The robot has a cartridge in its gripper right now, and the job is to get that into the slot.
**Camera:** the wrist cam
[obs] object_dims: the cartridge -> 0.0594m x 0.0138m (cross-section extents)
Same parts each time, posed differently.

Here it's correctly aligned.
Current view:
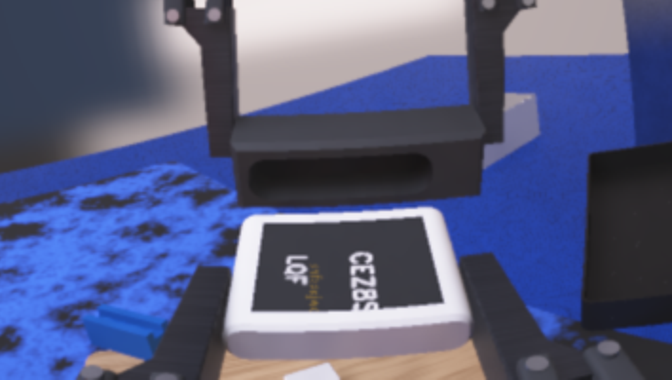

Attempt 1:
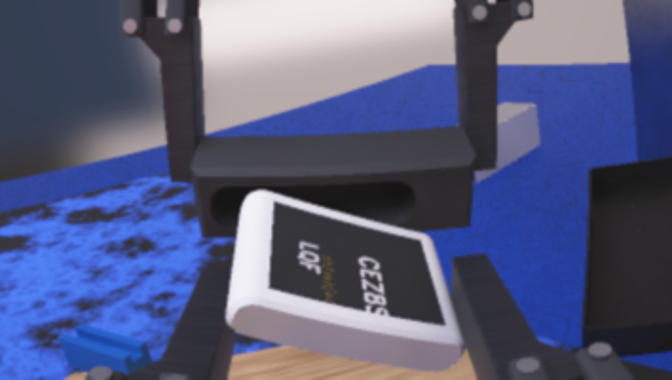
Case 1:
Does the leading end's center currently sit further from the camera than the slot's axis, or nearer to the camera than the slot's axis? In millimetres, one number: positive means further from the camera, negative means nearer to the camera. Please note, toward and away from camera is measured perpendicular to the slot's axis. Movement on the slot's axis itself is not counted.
4
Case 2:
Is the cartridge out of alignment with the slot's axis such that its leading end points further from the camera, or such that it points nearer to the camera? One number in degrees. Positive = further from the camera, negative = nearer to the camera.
0
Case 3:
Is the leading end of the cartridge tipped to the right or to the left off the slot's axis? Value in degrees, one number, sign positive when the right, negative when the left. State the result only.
-2
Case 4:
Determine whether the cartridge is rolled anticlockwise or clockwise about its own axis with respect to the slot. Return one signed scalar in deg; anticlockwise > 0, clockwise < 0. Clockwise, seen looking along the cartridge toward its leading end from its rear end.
-24
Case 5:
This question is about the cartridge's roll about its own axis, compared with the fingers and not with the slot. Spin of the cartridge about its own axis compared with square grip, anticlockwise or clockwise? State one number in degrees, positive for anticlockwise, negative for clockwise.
-24

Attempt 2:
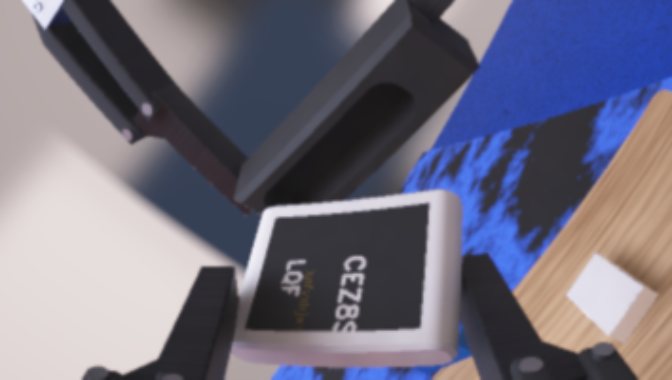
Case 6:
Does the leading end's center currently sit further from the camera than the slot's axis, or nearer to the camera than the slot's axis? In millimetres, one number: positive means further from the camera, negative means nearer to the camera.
7
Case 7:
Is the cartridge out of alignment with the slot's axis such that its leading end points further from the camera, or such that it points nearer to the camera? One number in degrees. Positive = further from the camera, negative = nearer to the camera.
-16
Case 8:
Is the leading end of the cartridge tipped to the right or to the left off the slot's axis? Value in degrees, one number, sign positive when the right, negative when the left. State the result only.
8
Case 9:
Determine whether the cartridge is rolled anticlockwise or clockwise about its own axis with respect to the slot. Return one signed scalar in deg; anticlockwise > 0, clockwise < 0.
-31
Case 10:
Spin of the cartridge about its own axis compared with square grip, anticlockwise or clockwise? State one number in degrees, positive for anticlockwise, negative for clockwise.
20

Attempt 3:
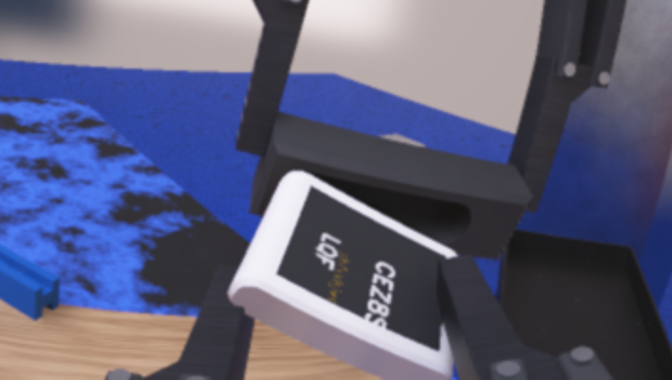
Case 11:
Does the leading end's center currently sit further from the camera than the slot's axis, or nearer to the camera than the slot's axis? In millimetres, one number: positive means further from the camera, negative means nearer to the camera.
1
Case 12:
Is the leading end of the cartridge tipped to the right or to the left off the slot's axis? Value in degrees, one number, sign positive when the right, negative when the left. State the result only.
14
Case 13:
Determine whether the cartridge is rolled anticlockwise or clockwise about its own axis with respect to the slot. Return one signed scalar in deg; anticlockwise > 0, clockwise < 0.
-12
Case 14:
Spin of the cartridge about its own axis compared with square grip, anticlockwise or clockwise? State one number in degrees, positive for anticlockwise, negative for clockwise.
-32

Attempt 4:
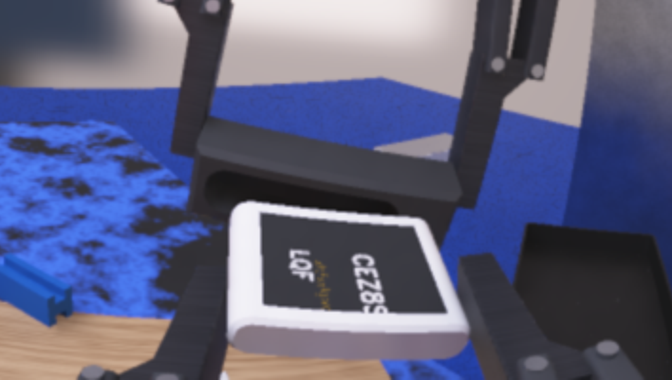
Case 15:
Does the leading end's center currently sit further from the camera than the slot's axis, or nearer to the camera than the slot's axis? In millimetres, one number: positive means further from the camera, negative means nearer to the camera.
-3
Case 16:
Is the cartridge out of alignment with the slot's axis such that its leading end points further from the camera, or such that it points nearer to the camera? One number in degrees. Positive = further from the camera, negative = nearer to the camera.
-2
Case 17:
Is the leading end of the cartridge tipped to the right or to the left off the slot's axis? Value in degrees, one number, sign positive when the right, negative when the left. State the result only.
-7
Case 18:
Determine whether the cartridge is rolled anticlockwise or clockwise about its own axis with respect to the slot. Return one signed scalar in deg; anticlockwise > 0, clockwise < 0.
0
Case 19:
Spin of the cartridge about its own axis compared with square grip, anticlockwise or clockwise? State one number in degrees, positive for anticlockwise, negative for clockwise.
-15

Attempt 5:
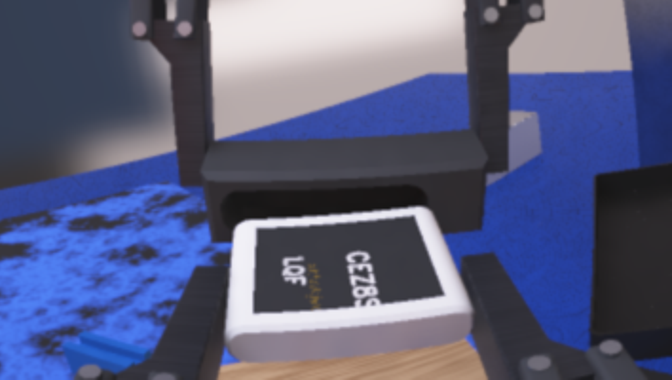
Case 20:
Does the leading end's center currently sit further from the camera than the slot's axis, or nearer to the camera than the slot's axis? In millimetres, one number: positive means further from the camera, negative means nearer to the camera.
5
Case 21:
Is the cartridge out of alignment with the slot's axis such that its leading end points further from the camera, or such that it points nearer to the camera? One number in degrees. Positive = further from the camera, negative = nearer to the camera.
1
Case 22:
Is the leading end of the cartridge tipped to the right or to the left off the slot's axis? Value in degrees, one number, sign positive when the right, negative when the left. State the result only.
-4
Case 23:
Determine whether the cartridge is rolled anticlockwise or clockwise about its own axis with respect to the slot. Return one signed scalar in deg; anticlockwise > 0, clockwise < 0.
0
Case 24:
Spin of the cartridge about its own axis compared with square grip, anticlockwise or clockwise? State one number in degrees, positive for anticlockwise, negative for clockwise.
0

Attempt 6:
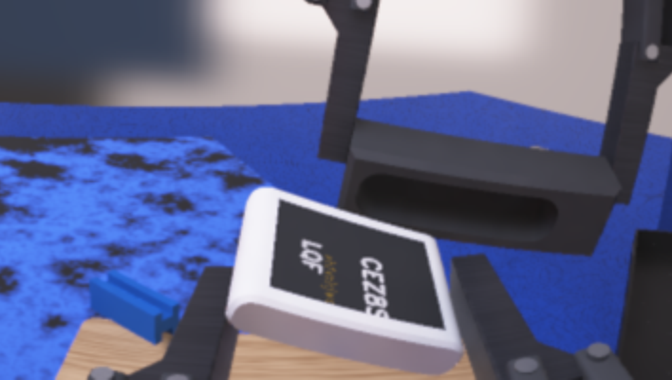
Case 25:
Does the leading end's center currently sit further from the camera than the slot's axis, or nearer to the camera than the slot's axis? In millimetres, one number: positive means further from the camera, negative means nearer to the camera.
4
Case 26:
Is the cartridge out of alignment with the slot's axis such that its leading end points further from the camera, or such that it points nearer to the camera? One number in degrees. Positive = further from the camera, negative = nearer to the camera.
-1
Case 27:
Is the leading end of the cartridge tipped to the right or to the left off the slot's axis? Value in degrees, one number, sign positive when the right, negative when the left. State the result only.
-9
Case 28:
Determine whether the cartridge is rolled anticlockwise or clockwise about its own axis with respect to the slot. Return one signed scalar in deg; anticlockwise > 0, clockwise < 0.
-13
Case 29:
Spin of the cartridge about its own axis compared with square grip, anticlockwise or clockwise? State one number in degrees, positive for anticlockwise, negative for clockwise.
-25

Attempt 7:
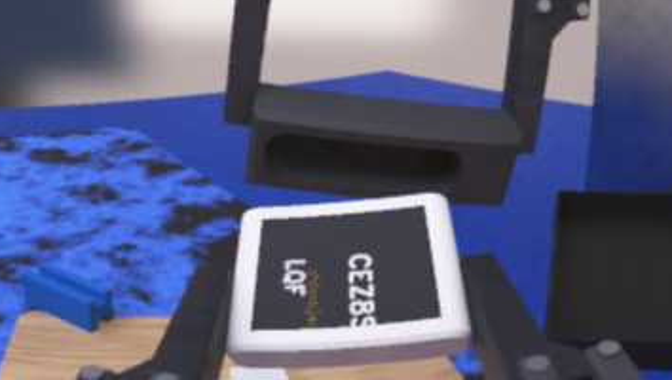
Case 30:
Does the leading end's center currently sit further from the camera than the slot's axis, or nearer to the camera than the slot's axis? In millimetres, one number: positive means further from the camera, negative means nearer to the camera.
6
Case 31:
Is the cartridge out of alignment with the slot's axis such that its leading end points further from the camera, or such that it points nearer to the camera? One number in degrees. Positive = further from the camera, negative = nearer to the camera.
-14
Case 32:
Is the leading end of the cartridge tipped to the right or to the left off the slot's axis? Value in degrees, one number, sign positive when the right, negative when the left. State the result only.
2
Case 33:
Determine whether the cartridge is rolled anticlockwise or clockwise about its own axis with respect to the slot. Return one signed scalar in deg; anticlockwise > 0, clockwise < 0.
16
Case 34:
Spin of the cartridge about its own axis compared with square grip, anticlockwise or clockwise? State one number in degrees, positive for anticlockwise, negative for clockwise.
5
